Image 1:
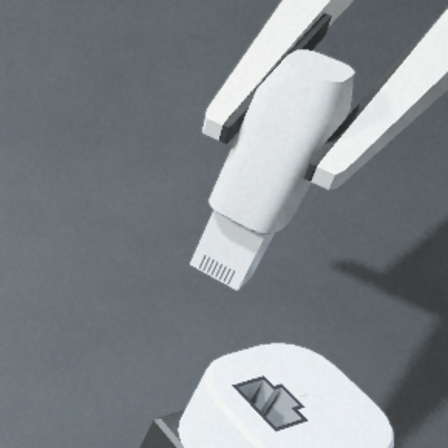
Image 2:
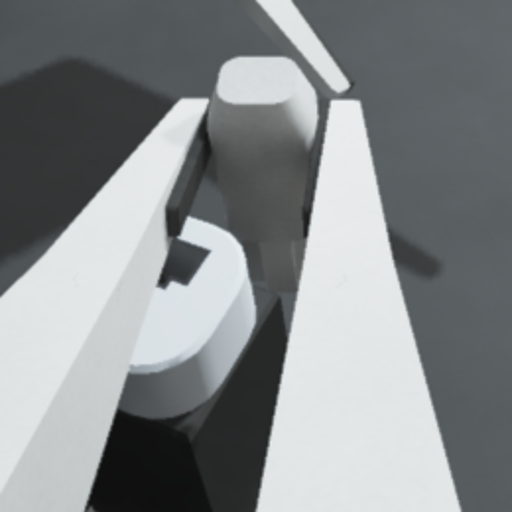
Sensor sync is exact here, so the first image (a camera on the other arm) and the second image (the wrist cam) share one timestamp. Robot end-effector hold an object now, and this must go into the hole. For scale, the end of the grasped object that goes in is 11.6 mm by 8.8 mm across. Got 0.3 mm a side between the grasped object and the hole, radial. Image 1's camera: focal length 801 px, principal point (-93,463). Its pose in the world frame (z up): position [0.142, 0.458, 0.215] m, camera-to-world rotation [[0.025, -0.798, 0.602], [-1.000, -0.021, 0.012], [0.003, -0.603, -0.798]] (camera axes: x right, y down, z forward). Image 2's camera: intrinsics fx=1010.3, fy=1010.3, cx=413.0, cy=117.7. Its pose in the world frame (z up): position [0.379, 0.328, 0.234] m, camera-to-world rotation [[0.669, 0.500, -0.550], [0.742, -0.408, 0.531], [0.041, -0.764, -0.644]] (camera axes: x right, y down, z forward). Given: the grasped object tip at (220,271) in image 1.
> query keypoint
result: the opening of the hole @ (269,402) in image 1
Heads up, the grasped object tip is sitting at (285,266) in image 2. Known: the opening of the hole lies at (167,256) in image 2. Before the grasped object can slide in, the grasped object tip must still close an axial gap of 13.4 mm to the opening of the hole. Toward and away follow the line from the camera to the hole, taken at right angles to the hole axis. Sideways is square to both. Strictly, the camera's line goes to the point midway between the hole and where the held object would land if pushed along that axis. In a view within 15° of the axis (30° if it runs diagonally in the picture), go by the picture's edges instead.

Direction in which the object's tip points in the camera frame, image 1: [-0.09, 0.63, 0.77]
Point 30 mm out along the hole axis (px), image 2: (137,149)
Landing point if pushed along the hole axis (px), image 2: (291,310)
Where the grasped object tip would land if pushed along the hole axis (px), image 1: (197,319)
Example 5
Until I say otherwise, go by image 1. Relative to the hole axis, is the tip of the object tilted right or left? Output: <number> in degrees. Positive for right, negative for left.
0
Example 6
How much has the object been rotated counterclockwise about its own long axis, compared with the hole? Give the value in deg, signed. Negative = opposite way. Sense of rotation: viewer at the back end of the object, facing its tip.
+23
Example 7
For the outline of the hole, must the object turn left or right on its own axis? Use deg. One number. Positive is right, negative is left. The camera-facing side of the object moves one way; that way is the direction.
-23
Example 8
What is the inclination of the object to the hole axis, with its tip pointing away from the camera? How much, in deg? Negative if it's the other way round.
0
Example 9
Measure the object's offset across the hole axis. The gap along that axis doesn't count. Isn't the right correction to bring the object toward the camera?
Yes
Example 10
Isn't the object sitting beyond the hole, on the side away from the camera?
Yes
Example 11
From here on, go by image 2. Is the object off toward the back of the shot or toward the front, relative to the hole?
Toward the front
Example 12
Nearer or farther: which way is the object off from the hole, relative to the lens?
Nearer
